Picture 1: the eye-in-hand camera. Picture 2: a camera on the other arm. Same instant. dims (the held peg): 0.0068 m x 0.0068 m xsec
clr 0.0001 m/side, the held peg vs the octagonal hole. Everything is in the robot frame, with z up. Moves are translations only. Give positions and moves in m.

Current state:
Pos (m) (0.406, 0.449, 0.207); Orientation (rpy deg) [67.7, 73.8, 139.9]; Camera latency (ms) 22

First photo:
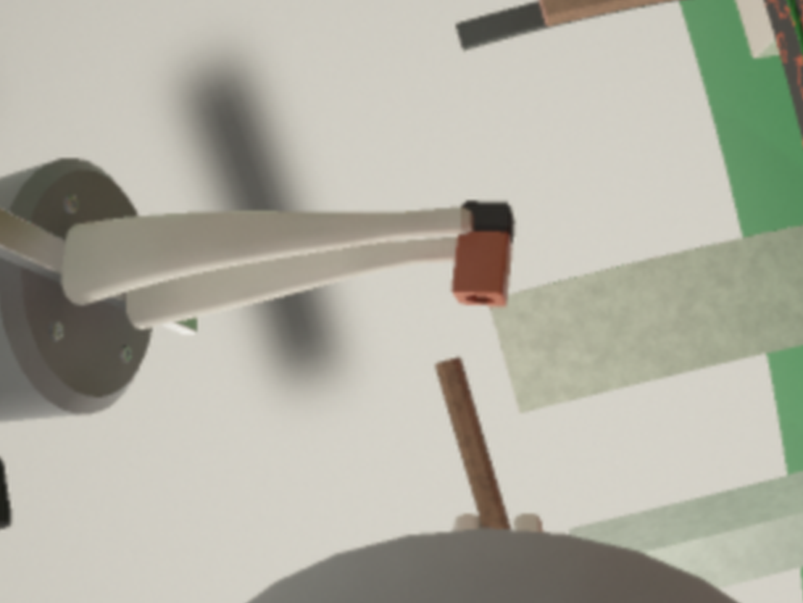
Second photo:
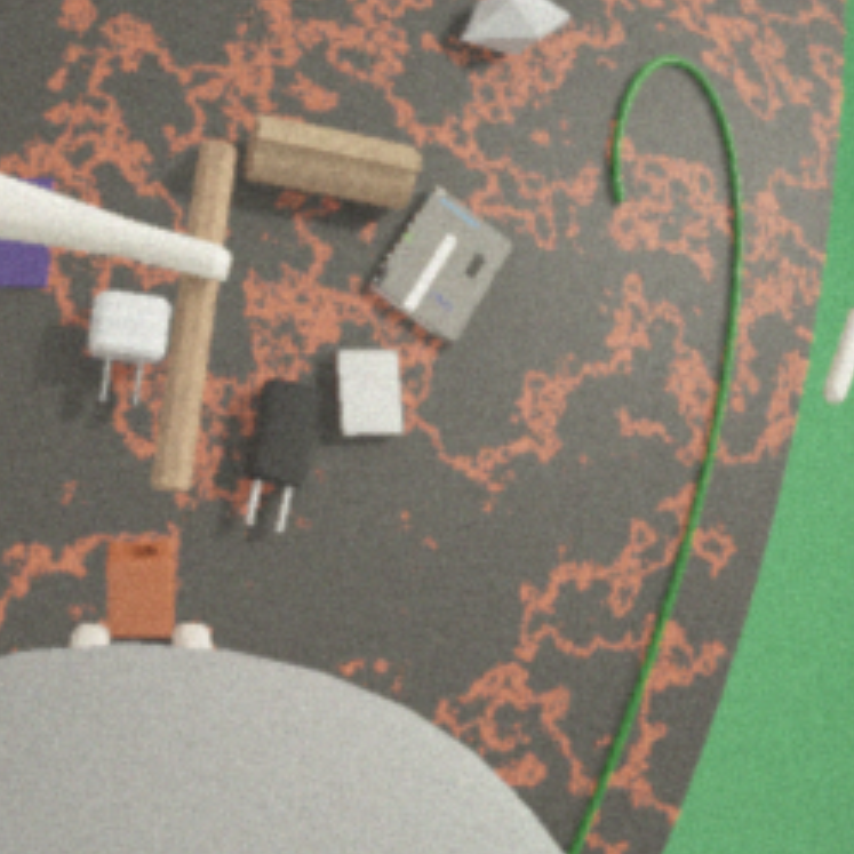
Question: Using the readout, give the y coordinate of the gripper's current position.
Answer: 0.449 m
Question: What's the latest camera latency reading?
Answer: 22 ms
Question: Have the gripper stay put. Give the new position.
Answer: (0.406, 0.449, 0.207)
